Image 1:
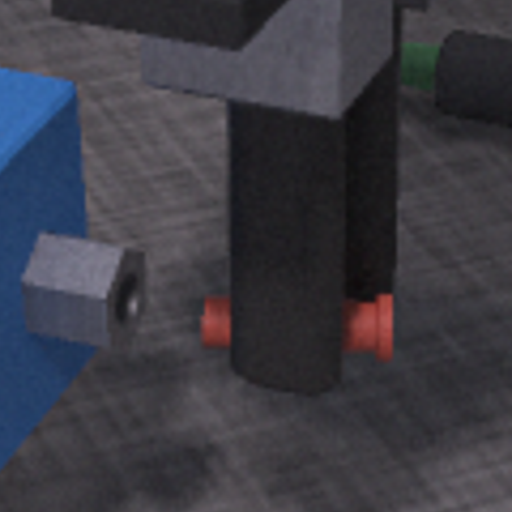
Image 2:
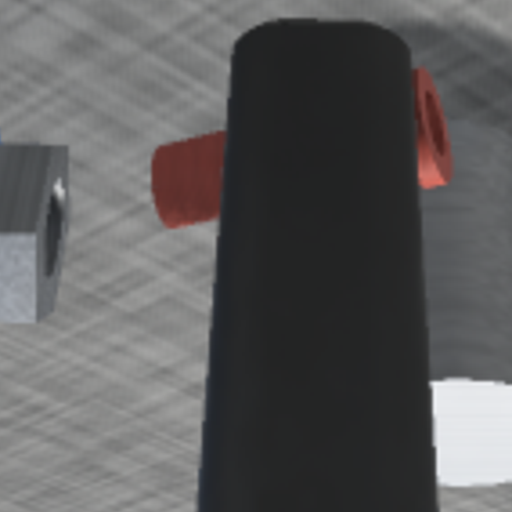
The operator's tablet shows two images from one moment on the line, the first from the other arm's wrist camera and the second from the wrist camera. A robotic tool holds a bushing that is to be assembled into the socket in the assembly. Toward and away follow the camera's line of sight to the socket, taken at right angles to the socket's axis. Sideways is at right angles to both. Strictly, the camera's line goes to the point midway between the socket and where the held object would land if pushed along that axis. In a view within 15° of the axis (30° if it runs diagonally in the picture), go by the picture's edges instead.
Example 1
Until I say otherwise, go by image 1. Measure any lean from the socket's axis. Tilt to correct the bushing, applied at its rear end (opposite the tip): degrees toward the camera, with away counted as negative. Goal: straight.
19°
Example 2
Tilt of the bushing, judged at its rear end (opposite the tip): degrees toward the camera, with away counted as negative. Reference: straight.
-19°
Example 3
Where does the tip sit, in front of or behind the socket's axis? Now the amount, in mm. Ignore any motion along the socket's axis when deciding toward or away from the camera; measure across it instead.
3.6 mm behind
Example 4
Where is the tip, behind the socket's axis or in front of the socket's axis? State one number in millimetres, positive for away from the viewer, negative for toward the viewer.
3.6
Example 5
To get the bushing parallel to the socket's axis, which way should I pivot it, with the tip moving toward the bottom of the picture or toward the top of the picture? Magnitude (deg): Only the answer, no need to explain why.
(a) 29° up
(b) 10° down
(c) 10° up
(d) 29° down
c
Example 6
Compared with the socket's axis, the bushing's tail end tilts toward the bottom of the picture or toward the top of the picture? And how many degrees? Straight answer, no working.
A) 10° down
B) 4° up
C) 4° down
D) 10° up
D
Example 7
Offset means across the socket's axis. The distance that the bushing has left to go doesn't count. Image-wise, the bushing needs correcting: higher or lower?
Higher
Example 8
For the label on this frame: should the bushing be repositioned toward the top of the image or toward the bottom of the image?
Top
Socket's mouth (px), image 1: [127, 299]
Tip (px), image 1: [203, 321]
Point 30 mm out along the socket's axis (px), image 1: [333, 341]
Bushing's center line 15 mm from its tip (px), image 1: [313, 325]
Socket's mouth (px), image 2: [53, 228]
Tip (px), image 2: [166, 186]
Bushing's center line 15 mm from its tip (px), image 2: [319, 150]
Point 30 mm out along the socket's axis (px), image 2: [383, 237]
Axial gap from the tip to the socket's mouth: 10.2 mm
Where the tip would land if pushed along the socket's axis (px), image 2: [56, 183]
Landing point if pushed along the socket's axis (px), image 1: [135, 307]
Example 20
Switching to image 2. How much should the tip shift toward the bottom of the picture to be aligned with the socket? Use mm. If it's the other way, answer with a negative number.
3.6
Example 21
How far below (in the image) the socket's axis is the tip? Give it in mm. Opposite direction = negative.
-3.6
